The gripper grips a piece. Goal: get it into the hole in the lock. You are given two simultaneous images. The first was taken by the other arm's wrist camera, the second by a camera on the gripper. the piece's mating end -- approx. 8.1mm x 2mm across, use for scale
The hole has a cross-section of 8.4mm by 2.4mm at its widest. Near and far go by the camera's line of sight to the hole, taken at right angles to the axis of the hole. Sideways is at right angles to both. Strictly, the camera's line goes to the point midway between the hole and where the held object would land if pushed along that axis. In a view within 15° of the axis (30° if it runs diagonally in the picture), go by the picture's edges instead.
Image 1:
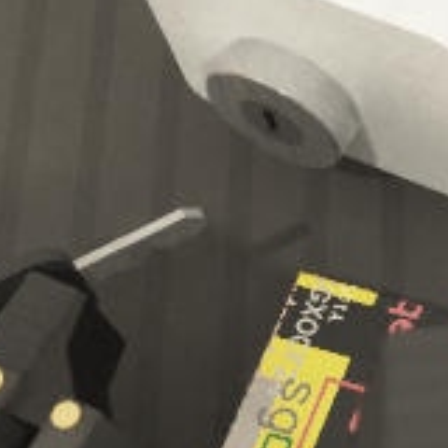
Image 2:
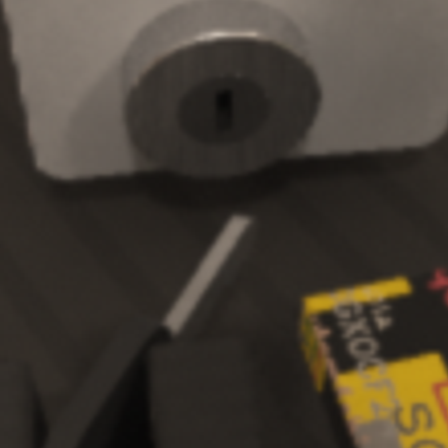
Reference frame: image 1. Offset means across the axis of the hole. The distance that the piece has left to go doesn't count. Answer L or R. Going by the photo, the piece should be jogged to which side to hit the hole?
R

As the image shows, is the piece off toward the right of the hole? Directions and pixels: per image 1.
No

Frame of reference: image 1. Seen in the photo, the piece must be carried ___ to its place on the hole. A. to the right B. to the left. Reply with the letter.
A

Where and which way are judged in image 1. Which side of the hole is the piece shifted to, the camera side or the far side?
The camera side, 2 mm.

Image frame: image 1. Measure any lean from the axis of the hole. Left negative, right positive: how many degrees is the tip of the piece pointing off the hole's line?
30°

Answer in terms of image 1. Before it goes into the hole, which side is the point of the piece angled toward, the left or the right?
It's angled toward the right.

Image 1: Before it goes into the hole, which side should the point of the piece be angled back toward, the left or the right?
It should be angled back toward the left.
